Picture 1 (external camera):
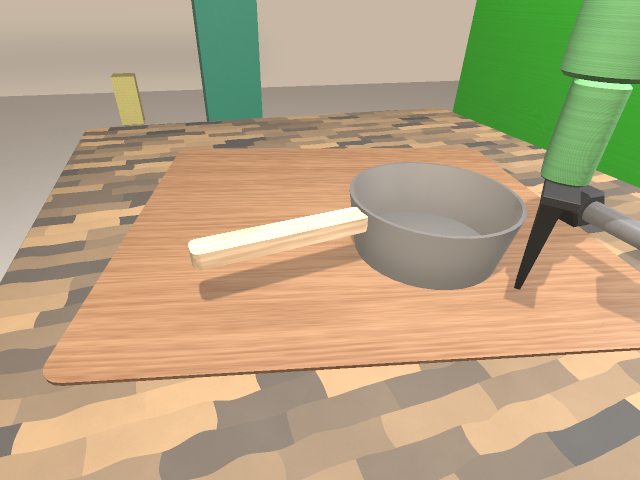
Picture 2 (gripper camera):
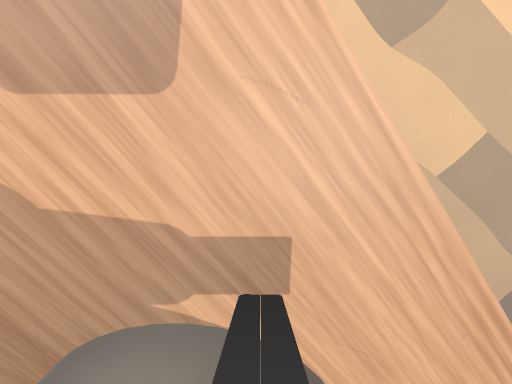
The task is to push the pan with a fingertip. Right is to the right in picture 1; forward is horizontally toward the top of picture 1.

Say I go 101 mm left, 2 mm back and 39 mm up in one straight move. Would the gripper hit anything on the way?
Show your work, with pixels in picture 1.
Path of the gripper's tip: (517, 285) to (408, 245)
Height above the table: 10 mm to 50 mm
After 15 mm, a finger hits the pan at (515, 228).
Answer: Yes.
